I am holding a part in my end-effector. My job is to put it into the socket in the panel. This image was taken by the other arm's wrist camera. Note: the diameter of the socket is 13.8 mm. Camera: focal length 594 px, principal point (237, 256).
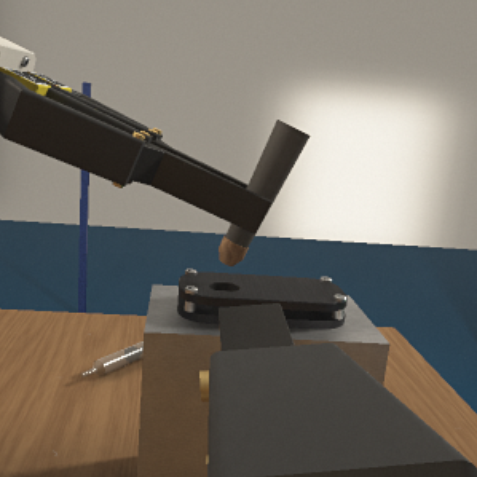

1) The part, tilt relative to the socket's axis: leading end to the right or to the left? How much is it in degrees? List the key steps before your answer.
Leading end at (226, 262)
50 mm back along its center line: (274, 165)
If it were straight, that would be at (235, 154)
The difference has a component of 40.4 px to the right
At about 2.24 px/mm, that's 40.4 / 2.24 = 18.0 mm
Its tail end leans asin(18.0 / 50) = 21° that way, so its leading end points to the left
So: 21° left
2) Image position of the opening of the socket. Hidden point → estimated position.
(224, 286)
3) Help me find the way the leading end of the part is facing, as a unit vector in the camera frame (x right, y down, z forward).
[-0.44, 0.87, 0.23]
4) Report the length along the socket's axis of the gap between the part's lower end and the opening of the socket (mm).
9.4
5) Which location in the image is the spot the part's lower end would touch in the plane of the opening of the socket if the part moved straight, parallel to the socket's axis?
(224, 282)
